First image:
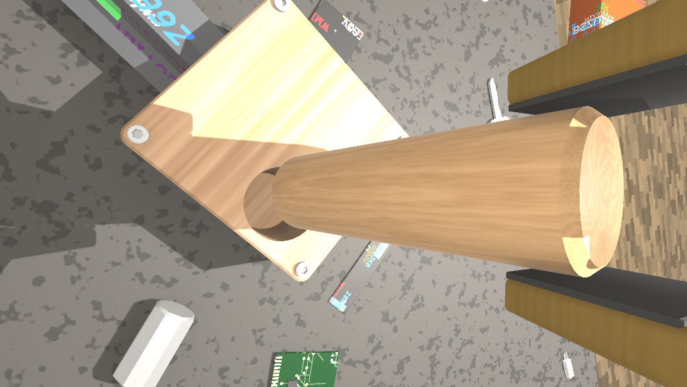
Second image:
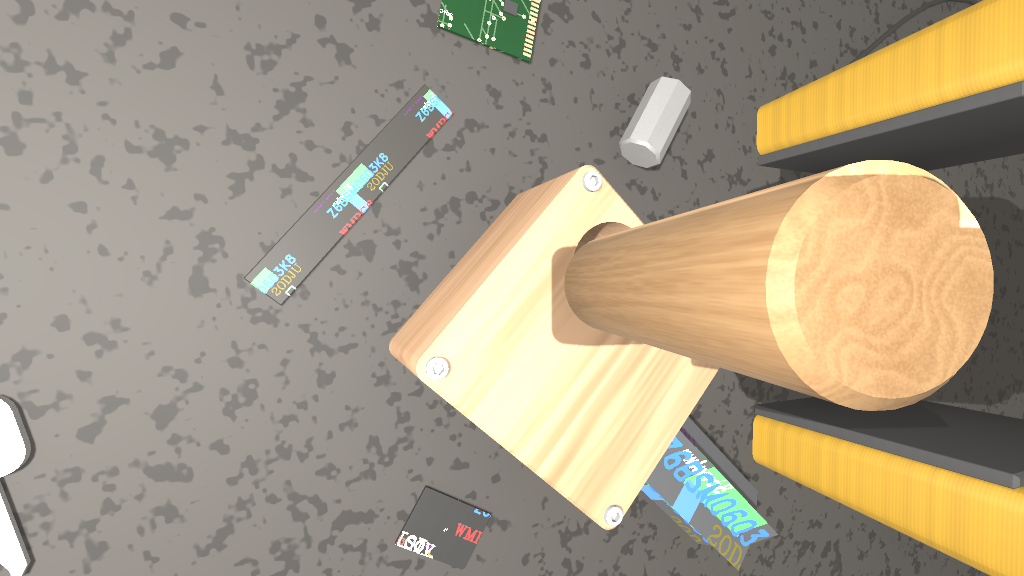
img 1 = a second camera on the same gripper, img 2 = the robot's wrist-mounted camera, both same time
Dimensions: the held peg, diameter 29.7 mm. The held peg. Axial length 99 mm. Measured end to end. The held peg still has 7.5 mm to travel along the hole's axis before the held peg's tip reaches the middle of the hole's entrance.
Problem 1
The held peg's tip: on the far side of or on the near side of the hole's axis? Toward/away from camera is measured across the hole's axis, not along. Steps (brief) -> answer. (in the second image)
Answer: The second image: tip at [608, 283], hole at [613, 268]
The first image: tip at [302, 192], hole at [282, 204]
Let g be the gap along the axis, d the offset away from the second image's camera, and s the offset downward in the second image
s ≈ 4.9 mm
In the second image it looks -1.7 mm out along the axis: 0.57 g + 0.82 d - 0.02 s = -1.7
In the first image it looks 7.3 mm out along the axis: 0.22 g - 0.95 d - 0.21 s = 7.3
Solving: g = 7.4 mm, d = -7.1 mm
Final answer: Near side

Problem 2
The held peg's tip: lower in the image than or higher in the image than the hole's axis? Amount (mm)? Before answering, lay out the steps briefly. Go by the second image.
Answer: Tip at [608, 283], hole at [613, 268]
Gap along the axis ≈ 7.5 mm
Pushed straight in, it lands at [595, 283]
Its miss has a component of 14.6 px toward the bottom of the picture
Scale that way ≈ 2.99 px/mm
Offset = 14.6 / 2.99 = 4.9 mm
Final answer: Lower, 4.9 mm

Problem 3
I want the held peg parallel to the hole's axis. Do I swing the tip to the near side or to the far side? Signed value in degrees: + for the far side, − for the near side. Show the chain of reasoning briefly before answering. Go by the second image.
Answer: If it were straight, the held peg would be seen about 34° from end-on
It's seen about 19° from end-on
Its rear end leans 34 - 19 = 15° to the near side, so its tip points to the far side
Final answer: -15
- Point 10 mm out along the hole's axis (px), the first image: [287, 205]
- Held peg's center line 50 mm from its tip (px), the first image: [392, 192]
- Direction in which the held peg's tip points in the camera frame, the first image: [-0.62, -0.01, 0.79]
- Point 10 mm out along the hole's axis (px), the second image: [631, 267]
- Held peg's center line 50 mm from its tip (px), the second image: [685, 284]
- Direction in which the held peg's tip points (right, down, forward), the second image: [-0.13, -0.02, 0.99]
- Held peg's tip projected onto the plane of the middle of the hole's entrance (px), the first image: [297, 192]

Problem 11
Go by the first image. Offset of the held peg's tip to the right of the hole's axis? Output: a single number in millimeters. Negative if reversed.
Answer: 6.9
